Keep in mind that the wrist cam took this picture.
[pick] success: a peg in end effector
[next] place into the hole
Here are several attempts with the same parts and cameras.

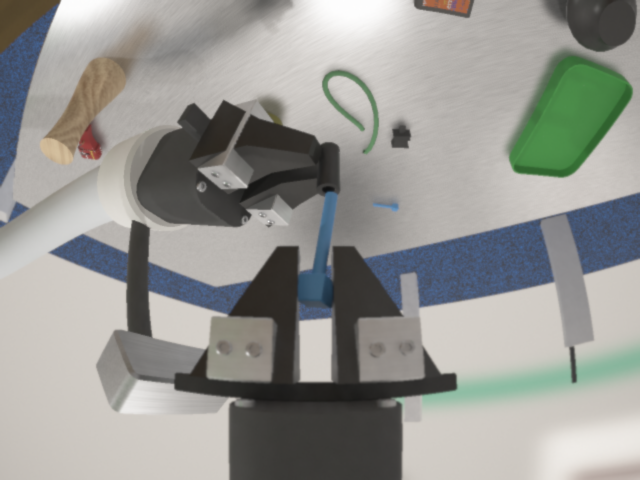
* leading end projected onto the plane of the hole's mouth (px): [331, 186]
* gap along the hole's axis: 4.5 mm

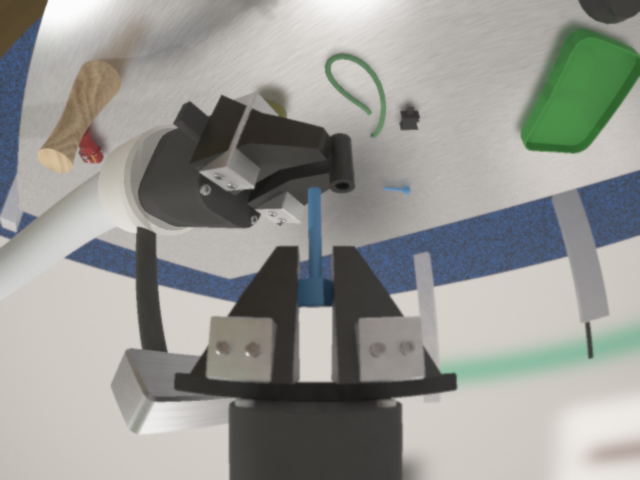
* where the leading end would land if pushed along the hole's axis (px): [314, 189]
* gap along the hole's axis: 0.4 mm

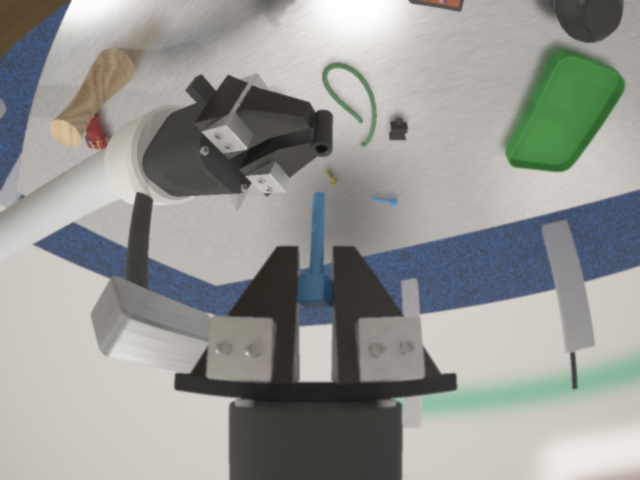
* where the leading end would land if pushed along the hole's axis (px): [321, 149]
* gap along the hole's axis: 24.5 mm

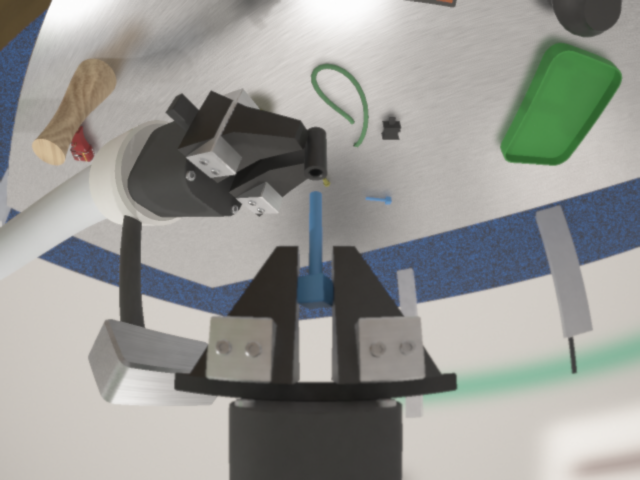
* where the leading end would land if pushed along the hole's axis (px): [315, 173]
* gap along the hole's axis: 10.3 mm
